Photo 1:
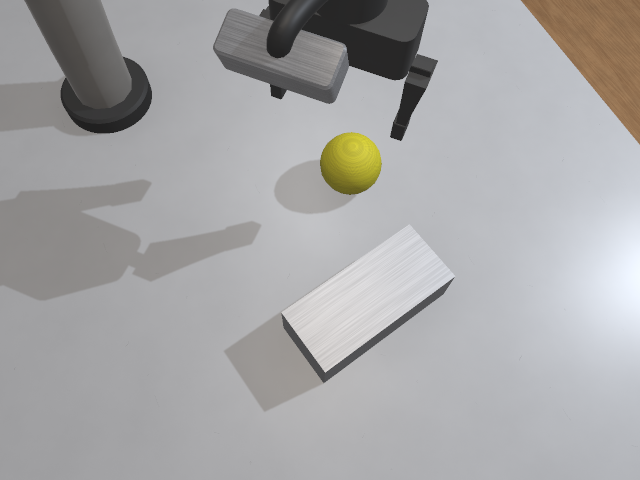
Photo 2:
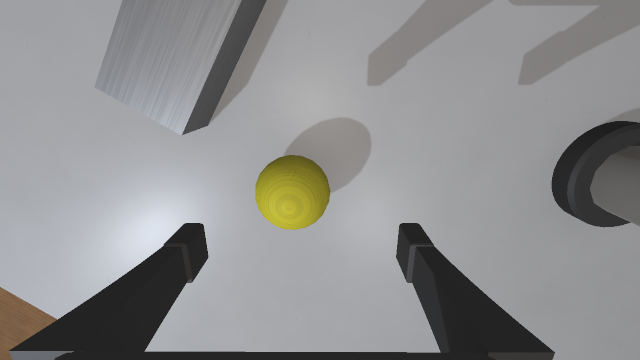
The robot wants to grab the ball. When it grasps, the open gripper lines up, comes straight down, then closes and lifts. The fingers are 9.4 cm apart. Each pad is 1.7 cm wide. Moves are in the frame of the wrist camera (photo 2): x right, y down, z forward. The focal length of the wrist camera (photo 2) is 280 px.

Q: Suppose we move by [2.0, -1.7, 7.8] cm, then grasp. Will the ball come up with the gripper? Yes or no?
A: No

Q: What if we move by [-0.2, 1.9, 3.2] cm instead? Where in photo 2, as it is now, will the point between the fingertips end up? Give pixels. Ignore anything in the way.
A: [302, 261]

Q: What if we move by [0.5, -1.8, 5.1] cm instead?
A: [314, 198]
